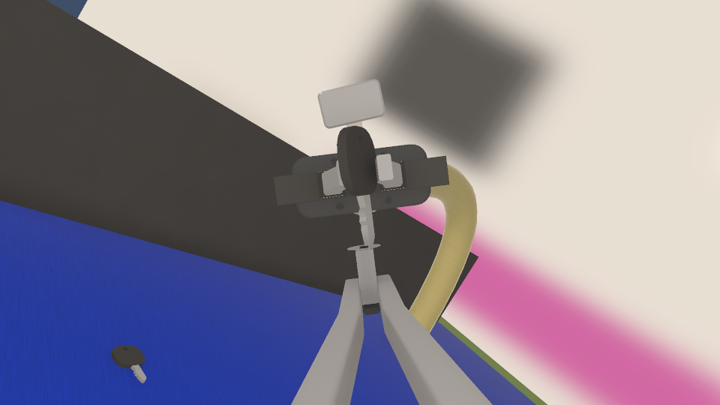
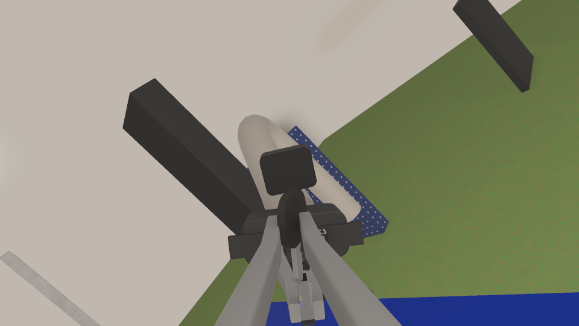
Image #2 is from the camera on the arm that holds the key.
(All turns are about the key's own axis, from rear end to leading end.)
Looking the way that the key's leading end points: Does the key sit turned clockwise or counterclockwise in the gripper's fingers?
Clockwise
